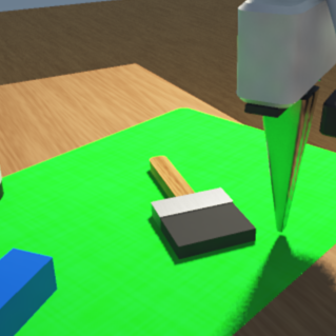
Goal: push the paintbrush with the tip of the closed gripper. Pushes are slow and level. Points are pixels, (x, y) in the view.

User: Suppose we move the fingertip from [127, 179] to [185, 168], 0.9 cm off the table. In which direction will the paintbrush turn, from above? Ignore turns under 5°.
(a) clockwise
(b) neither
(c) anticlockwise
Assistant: a
